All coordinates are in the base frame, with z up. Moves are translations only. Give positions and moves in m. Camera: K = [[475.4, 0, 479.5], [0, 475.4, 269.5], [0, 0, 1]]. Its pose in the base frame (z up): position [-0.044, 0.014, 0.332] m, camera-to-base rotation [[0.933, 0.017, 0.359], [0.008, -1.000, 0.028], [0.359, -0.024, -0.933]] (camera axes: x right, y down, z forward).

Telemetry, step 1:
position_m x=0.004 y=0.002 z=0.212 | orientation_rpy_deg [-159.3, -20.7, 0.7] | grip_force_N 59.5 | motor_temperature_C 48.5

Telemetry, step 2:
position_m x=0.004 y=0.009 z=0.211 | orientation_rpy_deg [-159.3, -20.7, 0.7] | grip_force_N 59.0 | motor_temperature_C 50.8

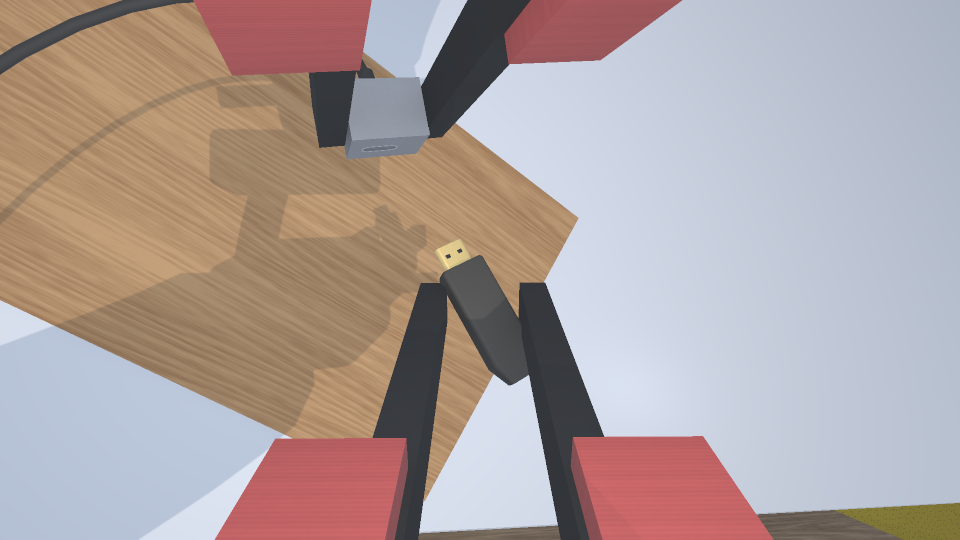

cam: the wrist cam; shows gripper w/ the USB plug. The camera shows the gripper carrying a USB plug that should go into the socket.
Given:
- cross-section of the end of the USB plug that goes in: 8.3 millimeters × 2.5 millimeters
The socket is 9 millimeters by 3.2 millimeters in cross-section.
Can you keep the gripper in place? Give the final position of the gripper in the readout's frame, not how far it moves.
x=0.004 y=0.009 z=0.211
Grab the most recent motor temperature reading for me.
50.8 C
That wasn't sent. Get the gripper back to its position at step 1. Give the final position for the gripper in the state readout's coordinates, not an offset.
x=0.004 y=0.002 z=0.212
